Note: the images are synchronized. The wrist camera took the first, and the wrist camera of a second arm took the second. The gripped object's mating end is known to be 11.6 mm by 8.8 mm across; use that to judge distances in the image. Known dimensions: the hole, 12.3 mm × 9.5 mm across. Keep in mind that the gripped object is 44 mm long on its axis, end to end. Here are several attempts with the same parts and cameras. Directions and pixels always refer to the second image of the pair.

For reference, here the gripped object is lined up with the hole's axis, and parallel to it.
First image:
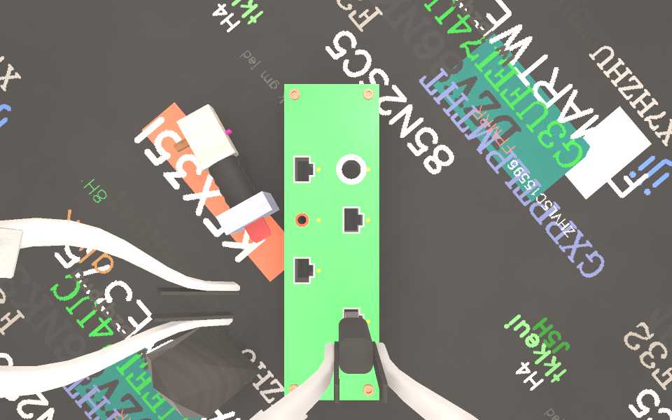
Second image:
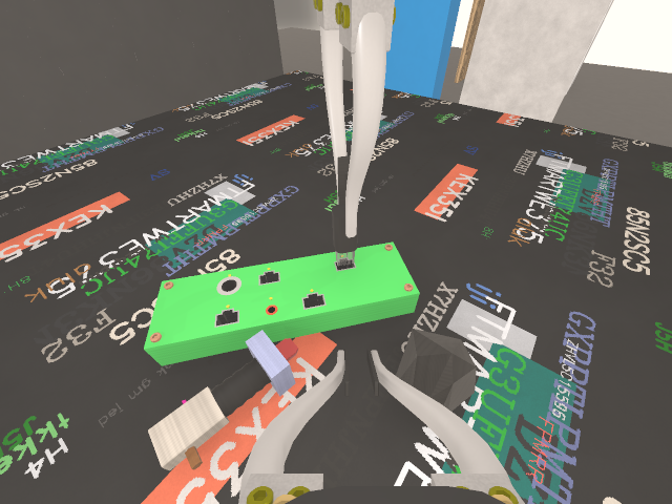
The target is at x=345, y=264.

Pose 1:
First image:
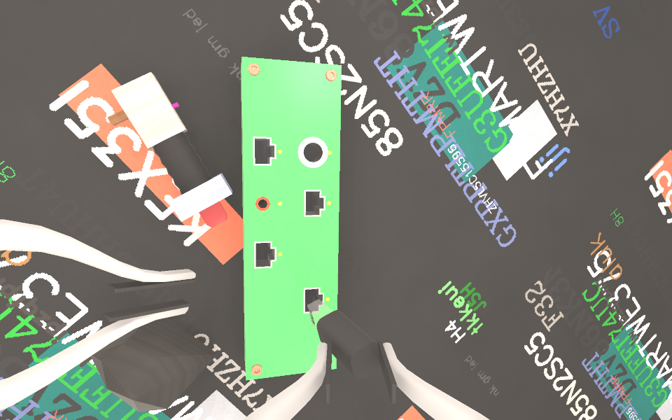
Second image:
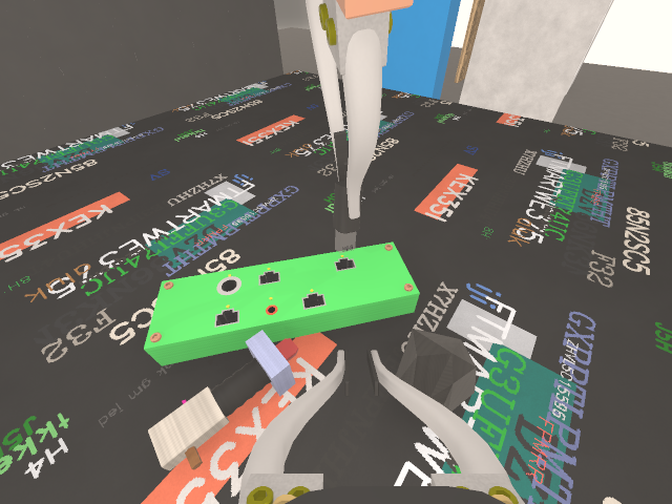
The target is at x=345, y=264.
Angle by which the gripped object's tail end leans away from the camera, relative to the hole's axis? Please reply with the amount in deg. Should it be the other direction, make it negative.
17
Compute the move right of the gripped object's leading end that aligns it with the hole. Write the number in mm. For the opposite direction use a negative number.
0.1
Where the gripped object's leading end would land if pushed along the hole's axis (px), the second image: x=344, y=266

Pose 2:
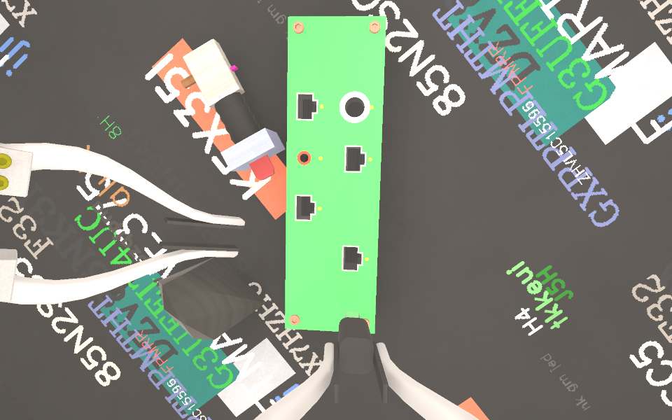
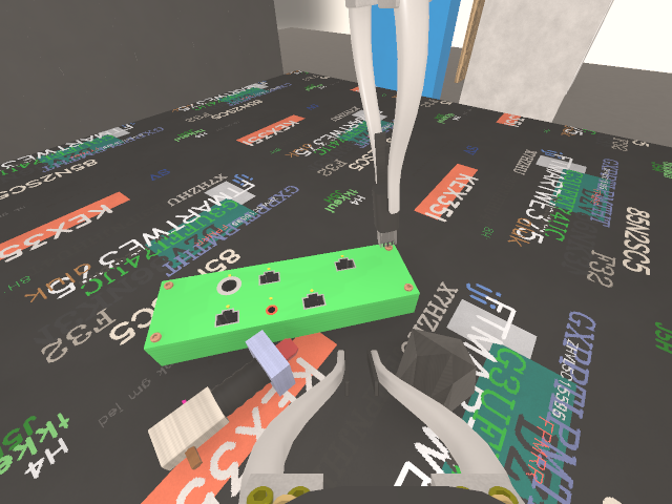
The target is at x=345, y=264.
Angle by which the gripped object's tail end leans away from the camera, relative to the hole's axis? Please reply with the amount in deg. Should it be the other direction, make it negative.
2
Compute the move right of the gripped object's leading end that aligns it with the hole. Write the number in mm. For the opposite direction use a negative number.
-28.2
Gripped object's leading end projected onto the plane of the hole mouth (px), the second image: x=385, y=255
